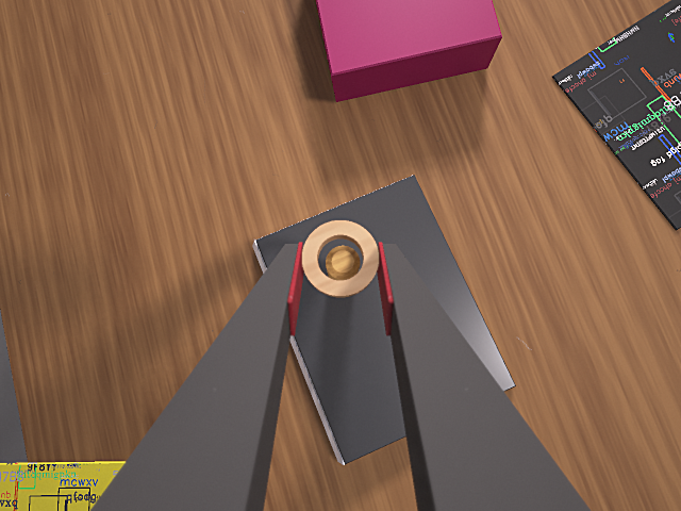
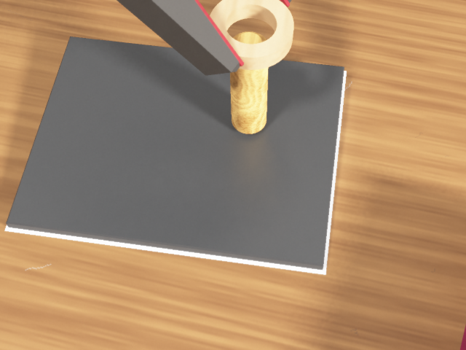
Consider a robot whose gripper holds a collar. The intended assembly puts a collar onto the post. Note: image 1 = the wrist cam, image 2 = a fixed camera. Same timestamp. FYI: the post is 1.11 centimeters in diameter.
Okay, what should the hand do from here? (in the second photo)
It's lined up and straight, so push it straight on.
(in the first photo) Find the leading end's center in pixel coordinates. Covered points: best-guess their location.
(340, 260)
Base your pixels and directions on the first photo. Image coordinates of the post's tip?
(342, 261)
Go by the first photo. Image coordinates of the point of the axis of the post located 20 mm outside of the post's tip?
(343, 249)
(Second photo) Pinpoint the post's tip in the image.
(248, 42)
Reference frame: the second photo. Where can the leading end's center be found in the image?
(250, 37)
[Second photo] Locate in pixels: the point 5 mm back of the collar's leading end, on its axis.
(251, 25)
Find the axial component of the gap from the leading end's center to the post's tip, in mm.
1.2 mm
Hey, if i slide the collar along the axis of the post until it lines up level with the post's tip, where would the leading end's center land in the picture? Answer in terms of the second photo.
(250, 40)
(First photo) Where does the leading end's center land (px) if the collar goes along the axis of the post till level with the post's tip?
(340, 261)
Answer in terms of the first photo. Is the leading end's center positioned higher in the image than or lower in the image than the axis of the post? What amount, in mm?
Higher, 0.1 mm
